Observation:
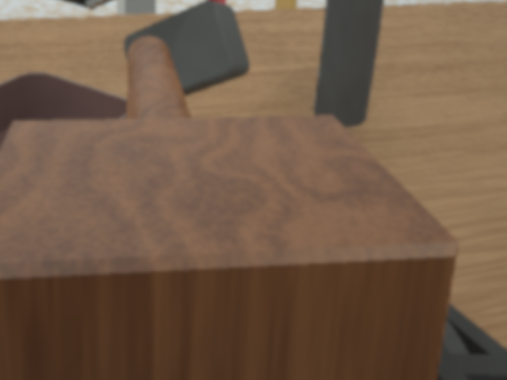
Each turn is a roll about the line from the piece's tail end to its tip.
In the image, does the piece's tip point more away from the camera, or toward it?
away
